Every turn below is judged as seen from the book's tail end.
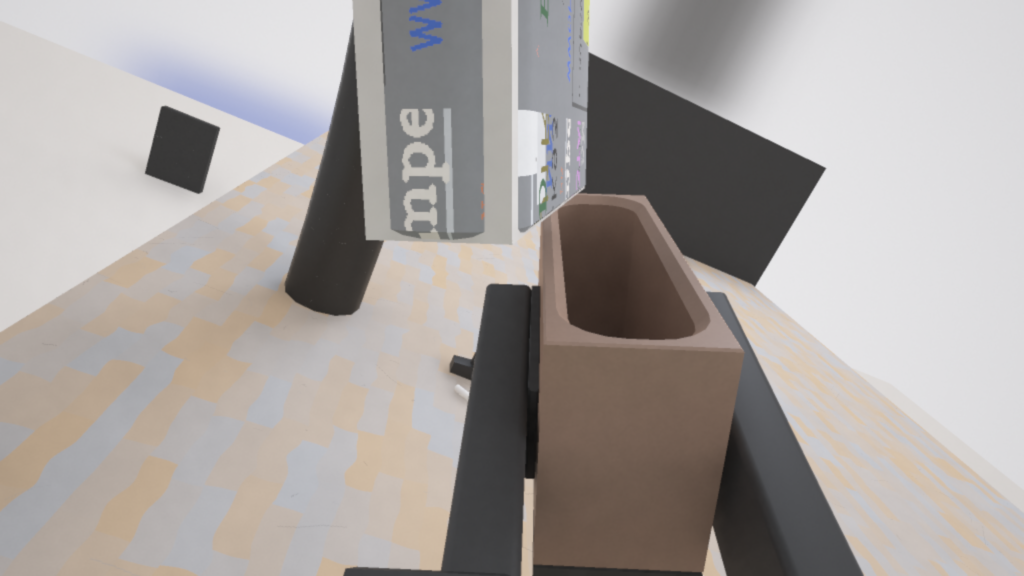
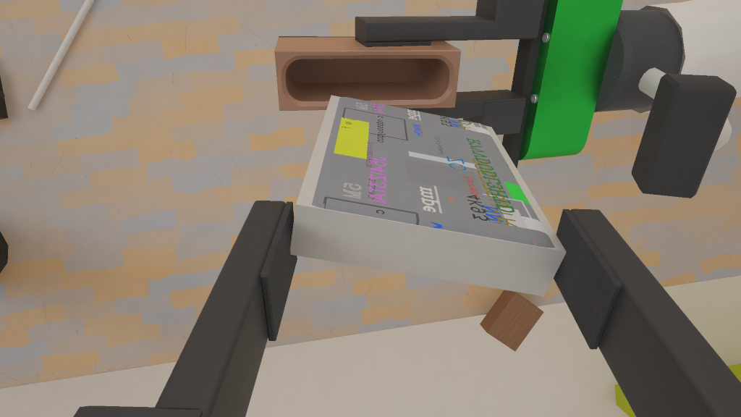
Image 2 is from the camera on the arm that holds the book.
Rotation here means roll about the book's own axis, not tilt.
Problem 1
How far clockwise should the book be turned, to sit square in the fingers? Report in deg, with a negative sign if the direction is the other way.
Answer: -10
